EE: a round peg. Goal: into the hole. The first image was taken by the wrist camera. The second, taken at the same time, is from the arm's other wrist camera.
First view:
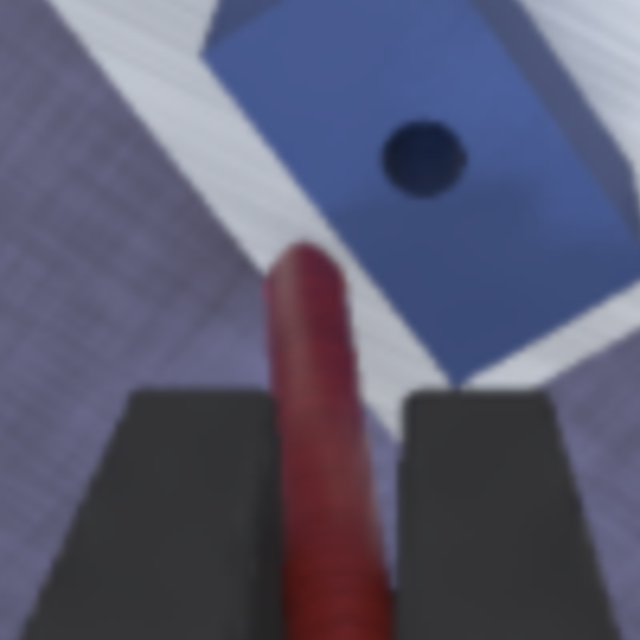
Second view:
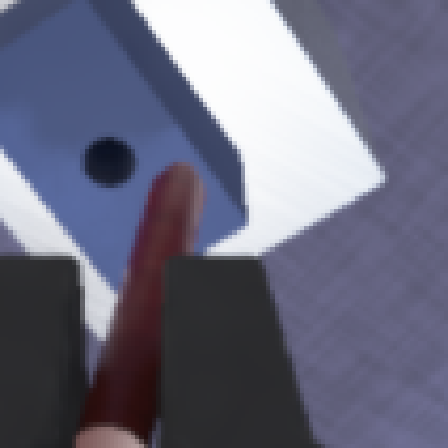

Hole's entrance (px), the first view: (423, 159)
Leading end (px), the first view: (303, 263)
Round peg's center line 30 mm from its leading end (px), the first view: (329, 519)
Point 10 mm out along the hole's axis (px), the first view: (422, 220)
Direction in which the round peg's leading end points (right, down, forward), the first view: [-0.11, -0.40, 0.91]
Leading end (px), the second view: (181, 177)
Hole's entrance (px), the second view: (109, 162)
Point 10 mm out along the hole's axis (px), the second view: (103, 204)
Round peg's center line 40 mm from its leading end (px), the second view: (119, 416)
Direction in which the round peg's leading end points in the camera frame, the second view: [0.11, -0.38, 0.92]
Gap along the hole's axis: 10.3 mm
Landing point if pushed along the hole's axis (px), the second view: (182, 136)
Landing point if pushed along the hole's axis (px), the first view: (312, 199)
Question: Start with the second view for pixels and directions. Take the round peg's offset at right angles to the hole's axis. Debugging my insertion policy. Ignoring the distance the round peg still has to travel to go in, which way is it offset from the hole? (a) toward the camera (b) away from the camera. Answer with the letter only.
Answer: a
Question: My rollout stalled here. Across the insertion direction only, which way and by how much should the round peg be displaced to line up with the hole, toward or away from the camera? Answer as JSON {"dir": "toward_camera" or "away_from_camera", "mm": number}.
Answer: {"dir": "away_from_camera", "mm": 3.9}
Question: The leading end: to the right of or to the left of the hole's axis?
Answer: Right
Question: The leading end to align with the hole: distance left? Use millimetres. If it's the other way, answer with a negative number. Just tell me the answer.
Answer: 7.9
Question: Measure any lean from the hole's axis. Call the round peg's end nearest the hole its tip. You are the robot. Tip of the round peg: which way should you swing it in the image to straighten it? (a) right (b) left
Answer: b
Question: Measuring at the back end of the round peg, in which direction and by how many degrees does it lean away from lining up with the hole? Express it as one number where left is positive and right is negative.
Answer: +6°
